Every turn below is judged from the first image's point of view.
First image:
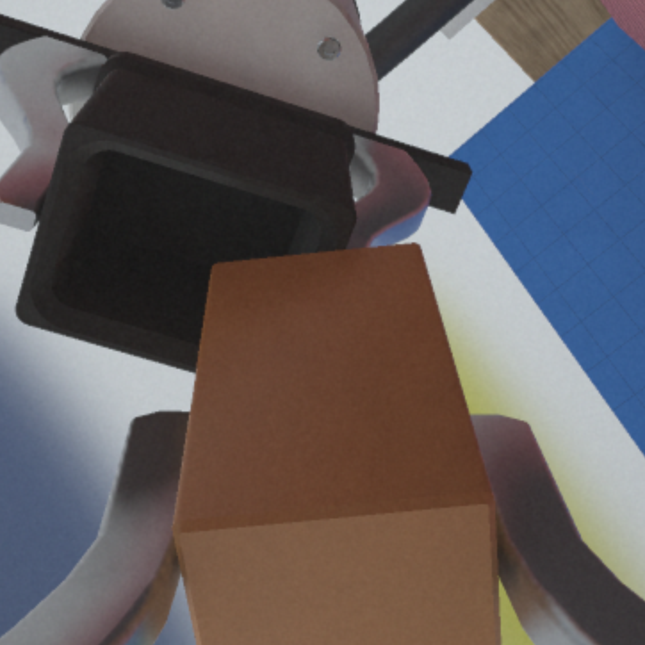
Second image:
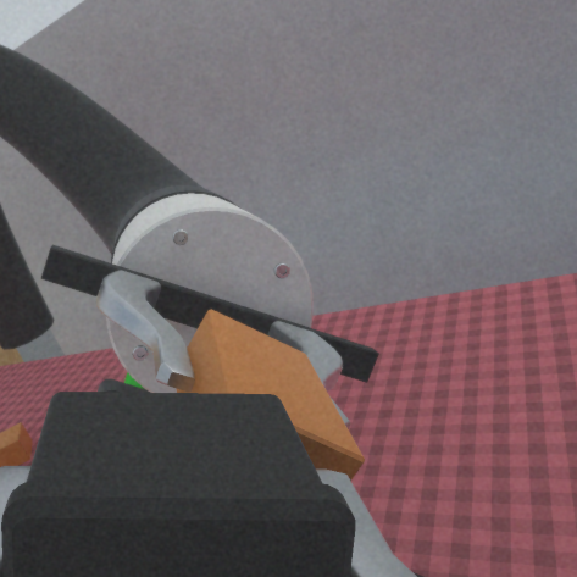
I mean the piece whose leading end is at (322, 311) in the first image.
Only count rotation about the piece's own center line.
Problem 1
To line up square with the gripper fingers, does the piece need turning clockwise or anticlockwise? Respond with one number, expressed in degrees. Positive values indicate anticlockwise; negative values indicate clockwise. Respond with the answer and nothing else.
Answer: -8

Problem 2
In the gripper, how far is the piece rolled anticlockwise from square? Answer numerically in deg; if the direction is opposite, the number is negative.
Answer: 8
